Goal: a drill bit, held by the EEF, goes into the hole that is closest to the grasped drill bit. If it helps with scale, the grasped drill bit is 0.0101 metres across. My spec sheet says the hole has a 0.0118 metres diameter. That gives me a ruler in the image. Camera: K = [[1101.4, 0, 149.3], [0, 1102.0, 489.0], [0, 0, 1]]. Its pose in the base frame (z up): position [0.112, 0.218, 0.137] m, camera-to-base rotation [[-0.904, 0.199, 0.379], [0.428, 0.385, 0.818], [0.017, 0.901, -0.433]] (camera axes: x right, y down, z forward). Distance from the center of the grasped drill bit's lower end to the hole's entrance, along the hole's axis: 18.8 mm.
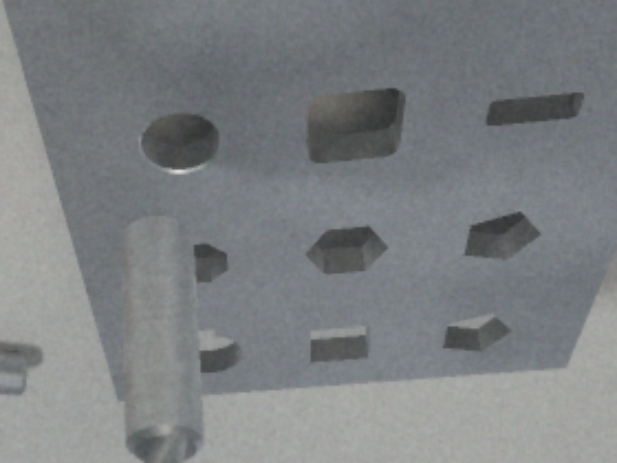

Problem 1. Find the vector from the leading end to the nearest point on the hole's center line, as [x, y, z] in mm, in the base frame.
[-2.3, 4.1, 0.0]
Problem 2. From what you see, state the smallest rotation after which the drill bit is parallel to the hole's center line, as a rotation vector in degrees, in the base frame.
[1, 0, 0]
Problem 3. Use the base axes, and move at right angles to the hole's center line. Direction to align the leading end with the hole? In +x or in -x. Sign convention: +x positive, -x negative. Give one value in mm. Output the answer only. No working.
-2.3
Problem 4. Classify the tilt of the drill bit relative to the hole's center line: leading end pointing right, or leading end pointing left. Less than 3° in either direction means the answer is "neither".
neither
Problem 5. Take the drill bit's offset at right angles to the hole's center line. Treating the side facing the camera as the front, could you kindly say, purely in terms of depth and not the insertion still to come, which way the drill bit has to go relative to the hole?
Toward the back
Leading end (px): (157, 233)
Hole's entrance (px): (180, 144)
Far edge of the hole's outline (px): (181, 171)
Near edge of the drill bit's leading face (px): (156, 215)
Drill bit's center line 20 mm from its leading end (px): (161, 355)
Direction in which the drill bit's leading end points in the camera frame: [-0.03, -0.91, 0.42]
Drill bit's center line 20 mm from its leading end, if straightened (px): (160, 355)
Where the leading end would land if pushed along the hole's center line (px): (154, 131)
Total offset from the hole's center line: 4.8 mm
